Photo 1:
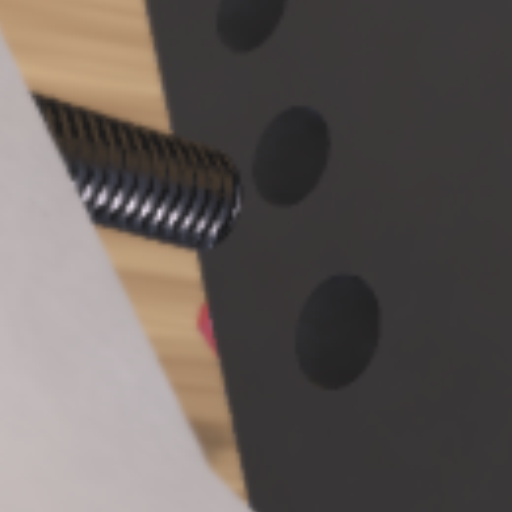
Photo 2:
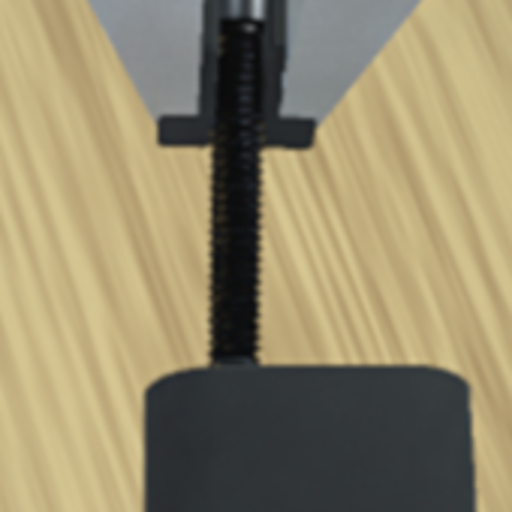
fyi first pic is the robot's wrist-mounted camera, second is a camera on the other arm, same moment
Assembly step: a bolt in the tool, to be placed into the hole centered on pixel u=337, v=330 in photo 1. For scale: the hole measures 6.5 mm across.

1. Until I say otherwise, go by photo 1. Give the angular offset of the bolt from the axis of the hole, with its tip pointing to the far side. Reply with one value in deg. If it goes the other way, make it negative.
+8.0
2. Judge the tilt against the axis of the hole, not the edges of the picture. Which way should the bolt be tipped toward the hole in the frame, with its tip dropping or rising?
dropping
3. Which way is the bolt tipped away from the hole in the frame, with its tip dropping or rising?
rising
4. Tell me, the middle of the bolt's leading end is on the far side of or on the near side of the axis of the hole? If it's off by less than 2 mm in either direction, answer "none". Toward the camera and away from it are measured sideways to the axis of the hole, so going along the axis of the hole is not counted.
Far side
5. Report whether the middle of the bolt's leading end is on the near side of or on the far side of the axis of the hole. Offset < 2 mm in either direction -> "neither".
Far side
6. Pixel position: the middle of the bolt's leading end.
(205, 199)
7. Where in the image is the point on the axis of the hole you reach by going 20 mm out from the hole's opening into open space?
(87, 222)
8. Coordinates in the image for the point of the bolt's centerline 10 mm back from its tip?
(88, 166)
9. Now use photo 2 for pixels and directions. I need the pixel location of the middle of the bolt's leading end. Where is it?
(233, 368)
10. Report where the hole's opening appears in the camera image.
(241, 437)
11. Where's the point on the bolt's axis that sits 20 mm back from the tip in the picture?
(236, 182)
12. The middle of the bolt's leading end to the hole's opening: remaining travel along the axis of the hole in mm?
9.3 mm
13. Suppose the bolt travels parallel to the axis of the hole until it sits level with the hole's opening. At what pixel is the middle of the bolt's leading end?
(235, 451)
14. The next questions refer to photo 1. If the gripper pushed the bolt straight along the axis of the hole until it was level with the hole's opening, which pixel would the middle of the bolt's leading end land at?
(311, 248)
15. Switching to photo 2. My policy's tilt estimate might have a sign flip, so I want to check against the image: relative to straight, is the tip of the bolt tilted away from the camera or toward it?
The tip is tilted away from the camera.
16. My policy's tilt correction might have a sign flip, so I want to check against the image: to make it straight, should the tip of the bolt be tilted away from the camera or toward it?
The tip should be tilted toward the camera.
